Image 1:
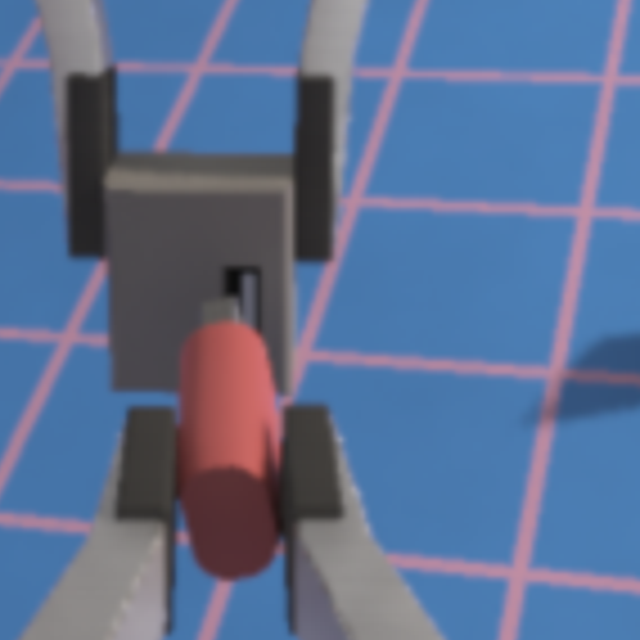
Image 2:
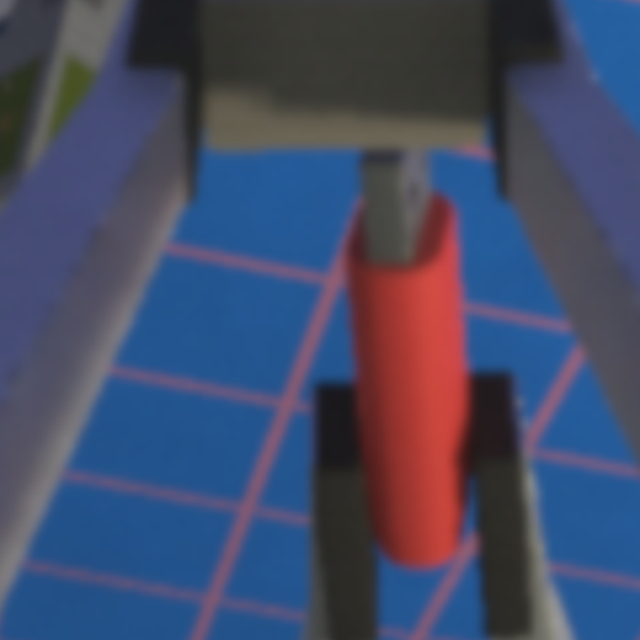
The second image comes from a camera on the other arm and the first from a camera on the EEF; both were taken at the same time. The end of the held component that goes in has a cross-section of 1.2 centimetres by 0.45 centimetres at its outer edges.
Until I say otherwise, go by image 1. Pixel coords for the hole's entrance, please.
(241, 309)
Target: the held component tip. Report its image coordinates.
(228, 342)
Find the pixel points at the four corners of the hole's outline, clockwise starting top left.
(222, 264), (260, 265), (260, 354), (223, 353)
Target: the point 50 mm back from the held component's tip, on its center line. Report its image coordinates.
(229, 520)
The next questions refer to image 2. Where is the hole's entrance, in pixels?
(404, 49)
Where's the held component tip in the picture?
(391, 128)
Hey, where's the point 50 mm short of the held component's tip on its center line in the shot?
(423, 516)
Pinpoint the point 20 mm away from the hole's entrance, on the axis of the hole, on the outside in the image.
(403, 220)
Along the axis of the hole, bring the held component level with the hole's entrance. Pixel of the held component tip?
(391, 44)
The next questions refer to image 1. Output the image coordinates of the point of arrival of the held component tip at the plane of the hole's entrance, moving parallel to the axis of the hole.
(232, 316)
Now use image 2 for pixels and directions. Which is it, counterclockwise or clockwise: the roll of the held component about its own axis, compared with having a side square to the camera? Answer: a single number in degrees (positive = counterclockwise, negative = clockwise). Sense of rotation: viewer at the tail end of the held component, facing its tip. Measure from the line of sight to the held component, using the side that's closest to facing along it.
+13
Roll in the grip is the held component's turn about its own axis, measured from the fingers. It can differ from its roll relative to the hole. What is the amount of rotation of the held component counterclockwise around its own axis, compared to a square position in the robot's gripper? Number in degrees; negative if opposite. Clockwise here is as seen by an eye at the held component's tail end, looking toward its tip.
+12
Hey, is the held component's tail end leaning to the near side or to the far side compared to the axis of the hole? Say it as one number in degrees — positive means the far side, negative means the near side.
0
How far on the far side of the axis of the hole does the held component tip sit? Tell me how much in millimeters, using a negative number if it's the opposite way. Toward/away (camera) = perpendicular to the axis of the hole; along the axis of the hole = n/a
+0.9
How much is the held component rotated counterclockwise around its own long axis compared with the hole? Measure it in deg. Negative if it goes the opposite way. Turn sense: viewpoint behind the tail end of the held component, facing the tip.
+12
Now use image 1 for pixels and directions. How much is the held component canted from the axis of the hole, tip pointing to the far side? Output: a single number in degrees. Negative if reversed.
+1
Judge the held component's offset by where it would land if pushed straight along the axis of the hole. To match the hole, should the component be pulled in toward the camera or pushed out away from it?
Pulled in
